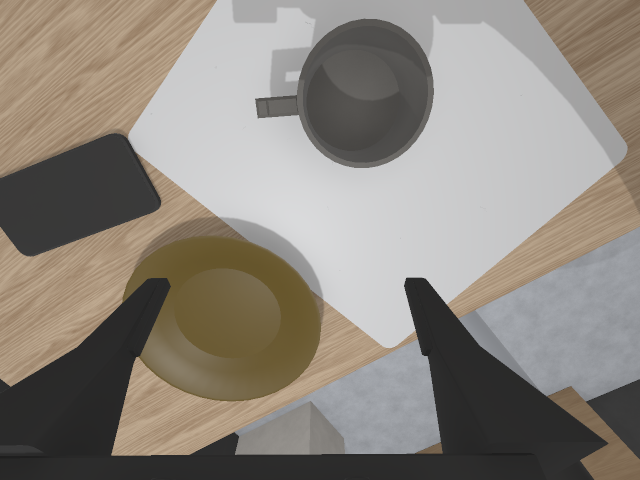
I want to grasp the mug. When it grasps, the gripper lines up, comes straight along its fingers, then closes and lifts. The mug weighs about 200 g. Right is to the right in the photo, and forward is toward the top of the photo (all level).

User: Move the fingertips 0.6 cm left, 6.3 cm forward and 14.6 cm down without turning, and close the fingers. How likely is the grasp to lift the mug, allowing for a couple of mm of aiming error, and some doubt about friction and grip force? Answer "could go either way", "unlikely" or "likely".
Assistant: likely

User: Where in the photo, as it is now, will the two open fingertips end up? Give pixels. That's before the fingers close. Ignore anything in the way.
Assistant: [236, 96] and [350, 96]

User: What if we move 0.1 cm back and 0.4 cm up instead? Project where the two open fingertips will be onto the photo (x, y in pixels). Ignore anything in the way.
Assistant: [164, 289] and [407, 289]

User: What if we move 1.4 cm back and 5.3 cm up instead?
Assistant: [67, 476] and [464, 474]
